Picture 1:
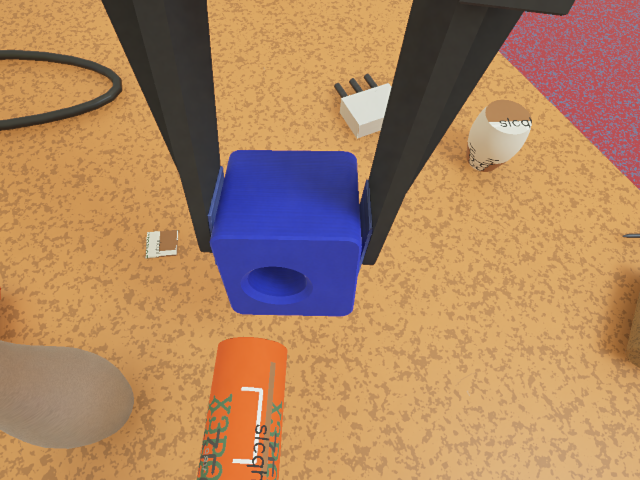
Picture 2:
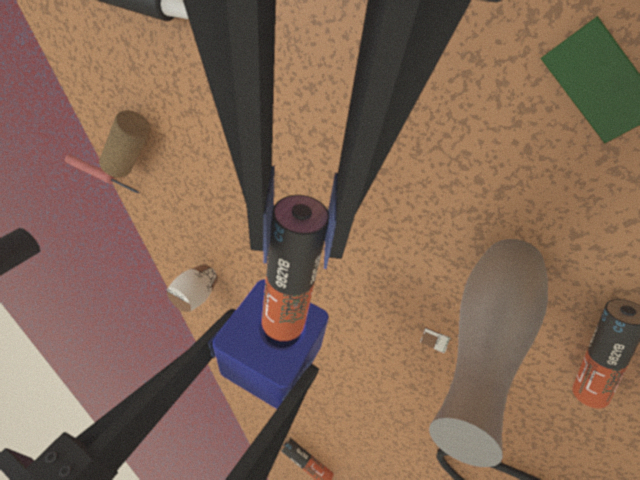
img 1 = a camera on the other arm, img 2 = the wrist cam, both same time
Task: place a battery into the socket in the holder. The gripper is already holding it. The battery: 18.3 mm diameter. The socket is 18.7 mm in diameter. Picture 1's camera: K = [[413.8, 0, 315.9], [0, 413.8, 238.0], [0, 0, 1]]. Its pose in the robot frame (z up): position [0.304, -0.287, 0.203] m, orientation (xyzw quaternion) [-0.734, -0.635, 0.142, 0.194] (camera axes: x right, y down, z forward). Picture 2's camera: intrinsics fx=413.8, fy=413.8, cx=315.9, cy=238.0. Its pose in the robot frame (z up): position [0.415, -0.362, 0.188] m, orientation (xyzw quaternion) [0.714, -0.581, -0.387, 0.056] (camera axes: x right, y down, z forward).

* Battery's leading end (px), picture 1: (253, 347)
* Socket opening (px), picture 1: (276, 286)
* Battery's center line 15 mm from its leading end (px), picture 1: (246, 407)
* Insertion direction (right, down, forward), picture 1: [0.02, -0.79, 0.61]
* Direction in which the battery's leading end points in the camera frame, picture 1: [0.03, -0.84, 0.54]
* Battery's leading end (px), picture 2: (283, 321)
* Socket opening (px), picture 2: (282, 328)
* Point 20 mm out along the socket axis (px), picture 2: (284, 308)
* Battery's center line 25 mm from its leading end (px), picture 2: (289, 287)
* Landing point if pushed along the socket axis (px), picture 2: (281, 344)
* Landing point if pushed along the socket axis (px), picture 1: (262, 274)
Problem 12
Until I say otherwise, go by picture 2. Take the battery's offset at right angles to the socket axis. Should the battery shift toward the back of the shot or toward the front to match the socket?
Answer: Toward the back
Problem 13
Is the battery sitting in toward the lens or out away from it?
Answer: in
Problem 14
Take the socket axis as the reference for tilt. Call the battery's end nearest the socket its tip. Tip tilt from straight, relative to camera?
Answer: 5° toward the camera.
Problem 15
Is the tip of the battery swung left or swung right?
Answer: It's swung left.
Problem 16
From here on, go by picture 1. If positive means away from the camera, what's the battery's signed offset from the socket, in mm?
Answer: -6.6 mm
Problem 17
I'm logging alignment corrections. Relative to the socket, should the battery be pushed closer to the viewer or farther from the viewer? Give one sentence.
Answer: It should be pushed farther from the viewer.
